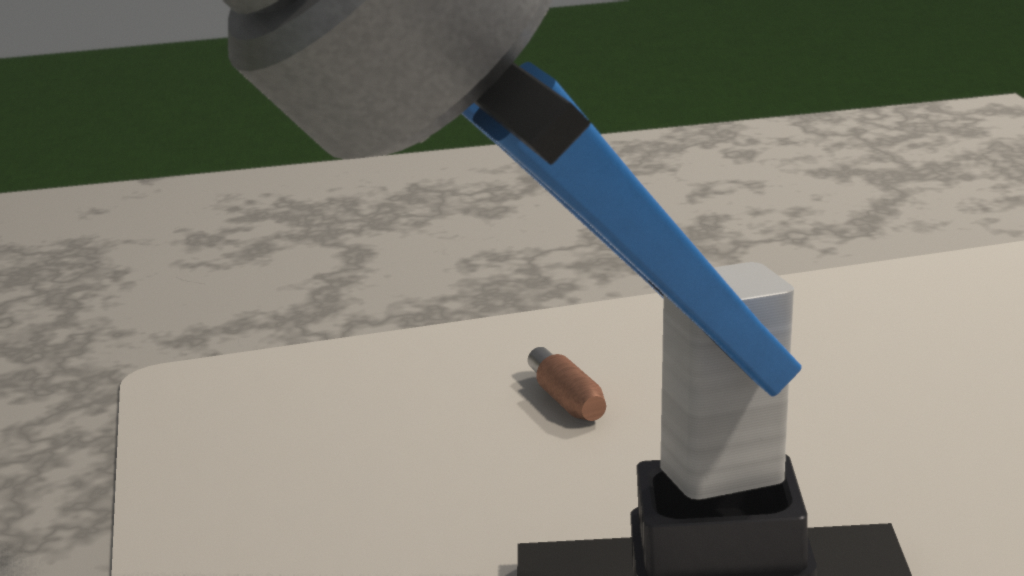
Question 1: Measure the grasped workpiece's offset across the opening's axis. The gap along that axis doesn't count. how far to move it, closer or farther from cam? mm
closer, 2.0 mm
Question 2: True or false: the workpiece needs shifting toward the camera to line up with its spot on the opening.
True
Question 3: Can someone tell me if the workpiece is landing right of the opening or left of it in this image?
It's landing right of it.
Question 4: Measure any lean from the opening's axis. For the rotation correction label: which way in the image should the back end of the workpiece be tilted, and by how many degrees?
Left, 3°
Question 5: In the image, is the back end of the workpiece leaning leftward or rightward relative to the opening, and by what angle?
Rightward, 3°
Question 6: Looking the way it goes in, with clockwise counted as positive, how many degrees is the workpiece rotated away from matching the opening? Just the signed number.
-20
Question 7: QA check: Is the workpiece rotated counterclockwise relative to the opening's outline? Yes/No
Yes
